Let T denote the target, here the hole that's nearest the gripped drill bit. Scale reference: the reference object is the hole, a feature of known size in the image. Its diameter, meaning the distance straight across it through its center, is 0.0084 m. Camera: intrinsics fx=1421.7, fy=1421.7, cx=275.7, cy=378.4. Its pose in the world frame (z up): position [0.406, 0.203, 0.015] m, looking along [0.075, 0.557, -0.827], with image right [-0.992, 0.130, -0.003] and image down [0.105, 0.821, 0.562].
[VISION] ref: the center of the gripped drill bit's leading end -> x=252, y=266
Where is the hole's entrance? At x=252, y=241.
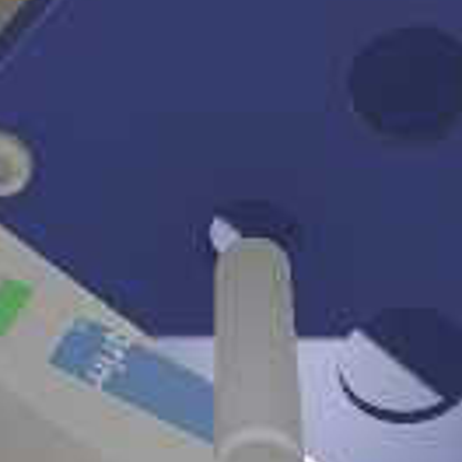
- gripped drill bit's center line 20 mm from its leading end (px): x=256, y=378
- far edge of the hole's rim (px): x=251, y=278
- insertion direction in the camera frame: [0.00, -0.56, 0.83]
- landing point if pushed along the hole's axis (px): x=252, y=265

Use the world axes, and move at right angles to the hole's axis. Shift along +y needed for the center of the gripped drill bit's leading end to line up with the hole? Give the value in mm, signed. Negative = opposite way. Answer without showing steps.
-3

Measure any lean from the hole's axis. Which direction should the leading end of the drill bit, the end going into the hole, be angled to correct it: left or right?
right

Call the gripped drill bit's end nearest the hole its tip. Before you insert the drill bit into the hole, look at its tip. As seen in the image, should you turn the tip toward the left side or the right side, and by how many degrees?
The right side, 2 degrees

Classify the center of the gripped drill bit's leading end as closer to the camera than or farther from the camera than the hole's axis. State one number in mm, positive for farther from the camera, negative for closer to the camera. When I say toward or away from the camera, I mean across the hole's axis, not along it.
3

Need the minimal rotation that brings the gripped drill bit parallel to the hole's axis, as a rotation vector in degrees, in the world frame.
[-1, 2, 0]

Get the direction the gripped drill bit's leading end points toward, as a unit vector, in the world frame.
[0.04, 0.01, -1.00]

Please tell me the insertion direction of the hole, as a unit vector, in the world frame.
[0.00, 0.00, -1.00]
